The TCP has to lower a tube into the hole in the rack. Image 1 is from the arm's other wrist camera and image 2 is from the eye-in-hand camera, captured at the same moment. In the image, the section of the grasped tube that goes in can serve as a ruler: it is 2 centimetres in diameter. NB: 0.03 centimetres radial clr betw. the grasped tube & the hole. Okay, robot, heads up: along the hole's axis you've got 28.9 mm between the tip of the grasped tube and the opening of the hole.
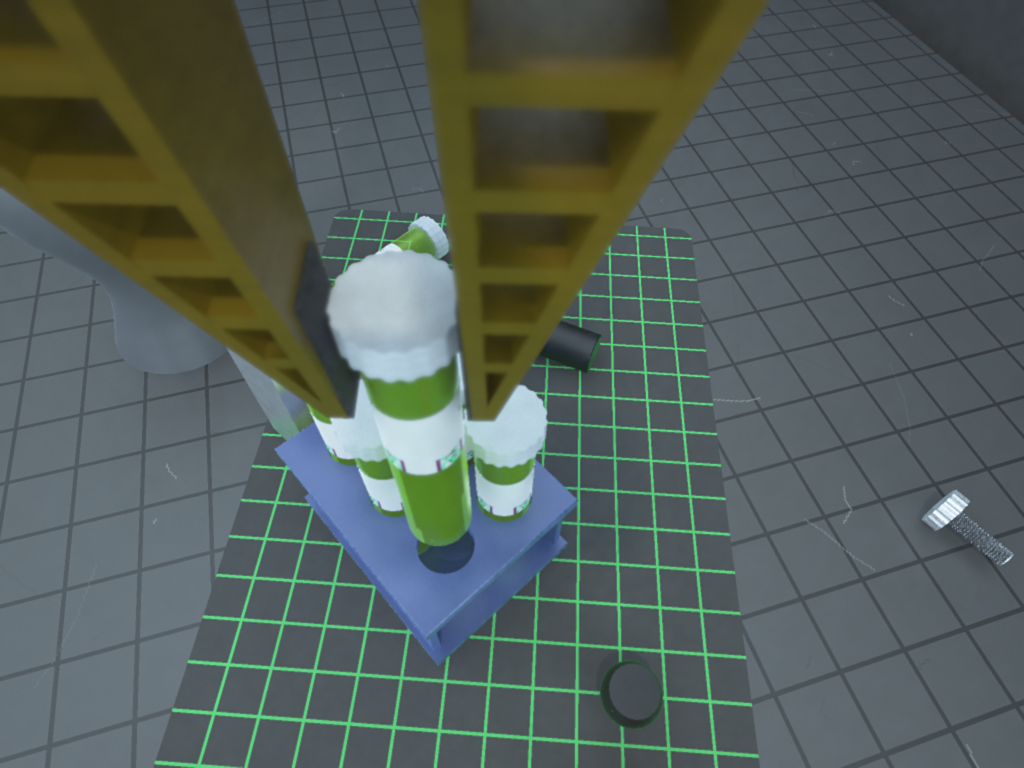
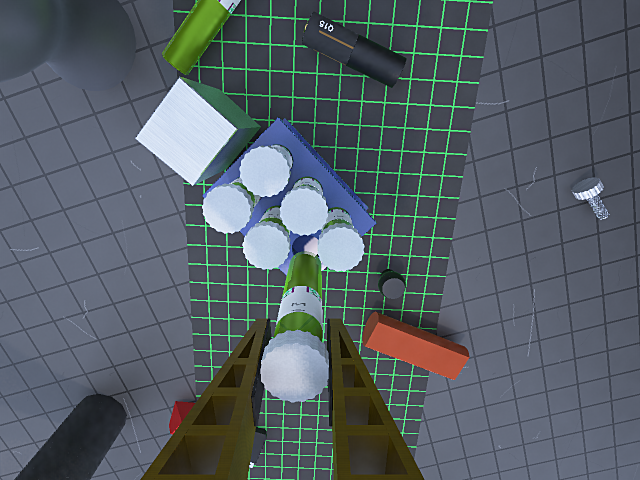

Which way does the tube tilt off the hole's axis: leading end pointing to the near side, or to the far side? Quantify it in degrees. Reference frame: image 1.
0.0°
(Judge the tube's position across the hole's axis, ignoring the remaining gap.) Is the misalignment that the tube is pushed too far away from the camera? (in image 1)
No
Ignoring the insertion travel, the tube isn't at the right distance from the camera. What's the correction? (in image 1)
Move it farther from the camera.
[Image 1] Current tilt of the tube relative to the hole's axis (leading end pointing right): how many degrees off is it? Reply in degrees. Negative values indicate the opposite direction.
0.0
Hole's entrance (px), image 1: (445, 544)
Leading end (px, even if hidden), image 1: (440, 516)
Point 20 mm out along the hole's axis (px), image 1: (441, 523)
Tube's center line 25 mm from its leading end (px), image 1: (433, 482)
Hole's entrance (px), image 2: (306, 248)
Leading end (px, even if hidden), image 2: (305, 265)
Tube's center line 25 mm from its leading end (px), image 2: (303, 282)
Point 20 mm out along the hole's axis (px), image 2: (305, 259)
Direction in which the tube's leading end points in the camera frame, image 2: [0.00, -0.31, 0.95]
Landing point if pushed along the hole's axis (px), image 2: (307, 250)
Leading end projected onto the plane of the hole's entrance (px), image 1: (446, 547)
